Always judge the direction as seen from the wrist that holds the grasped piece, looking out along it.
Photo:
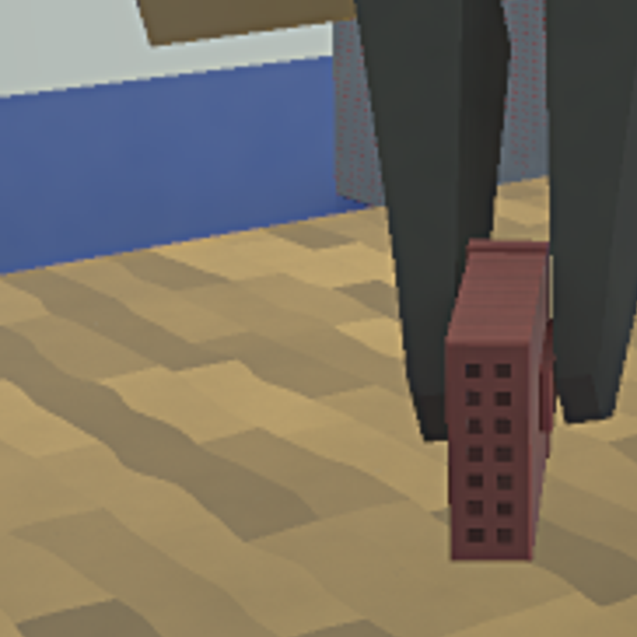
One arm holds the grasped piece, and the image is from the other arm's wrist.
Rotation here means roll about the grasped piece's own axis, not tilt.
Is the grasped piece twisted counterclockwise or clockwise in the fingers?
Counterclockwise
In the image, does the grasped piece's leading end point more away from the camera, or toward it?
Toward
